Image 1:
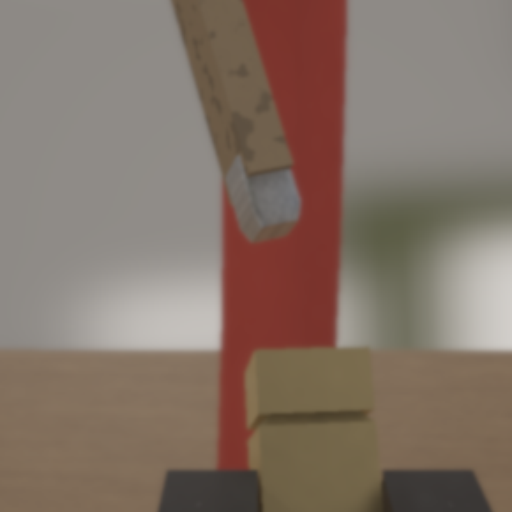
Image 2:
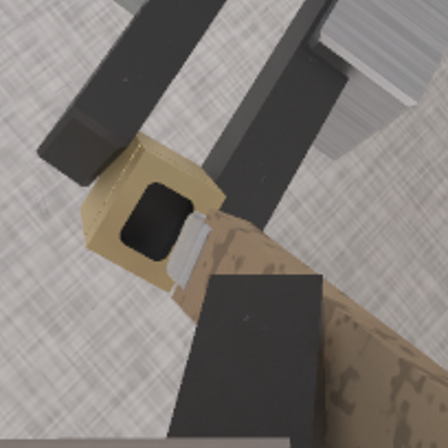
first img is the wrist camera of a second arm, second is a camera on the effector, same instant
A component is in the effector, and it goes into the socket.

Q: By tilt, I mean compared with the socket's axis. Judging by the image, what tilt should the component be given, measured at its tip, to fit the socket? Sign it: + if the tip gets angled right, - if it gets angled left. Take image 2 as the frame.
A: 12.0°
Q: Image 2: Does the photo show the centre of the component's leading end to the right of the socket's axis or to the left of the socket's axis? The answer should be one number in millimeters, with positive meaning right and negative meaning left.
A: 3
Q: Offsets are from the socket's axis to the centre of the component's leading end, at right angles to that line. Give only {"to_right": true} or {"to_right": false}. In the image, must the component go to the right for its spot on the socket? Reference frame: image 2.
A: {"to_right": false}
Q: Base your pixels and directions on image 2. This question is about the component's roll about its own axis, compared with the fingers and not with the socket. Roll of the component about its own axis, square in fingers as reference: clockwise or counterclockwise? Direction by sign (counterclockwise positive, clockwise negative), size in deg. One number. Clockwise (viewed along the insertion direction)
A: -26.4
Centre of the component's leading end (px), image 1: (274, 231)
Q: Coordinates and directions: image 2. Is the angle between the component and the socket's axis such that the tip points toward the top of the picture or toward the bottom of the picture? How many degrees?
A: Up, 5.9°
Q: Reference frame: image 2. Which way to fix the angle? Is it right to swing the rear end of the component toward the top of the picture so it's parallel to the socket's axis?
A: Yes
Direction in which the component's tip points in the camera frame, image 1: [0.28, 0.93, -0.24]
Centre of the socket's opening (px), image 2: (157, 221)
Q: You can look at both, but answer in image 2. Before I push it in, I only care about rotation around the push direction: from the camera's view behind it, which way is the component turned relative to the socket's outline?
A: Counterclockwise
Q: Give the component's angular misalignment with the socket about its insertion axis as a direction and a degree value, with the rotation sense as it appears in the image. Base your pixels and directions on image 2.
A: anticlockwise 7.8 deg
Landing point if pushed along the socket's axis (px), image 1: (281, 358)
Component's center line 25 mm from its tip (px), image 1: (219, 48)
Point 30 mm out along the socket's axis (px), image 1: (289, 126)
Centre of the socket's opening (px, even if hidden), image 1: (304, 360)
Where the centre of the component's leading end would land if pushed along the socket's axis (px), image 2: (181, 221)
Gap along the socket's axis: 16 mm
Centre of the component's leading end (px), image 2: (194, 244)
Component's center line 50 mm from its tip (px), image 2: (378, 410)
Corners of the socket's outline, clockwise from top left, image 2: (152, 178), (198, 204), (162, 265), (115, 239)
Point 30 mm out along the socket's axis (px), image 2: (180, 271)
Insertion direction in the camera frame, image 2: [-0.23, -0.02, 0.97]
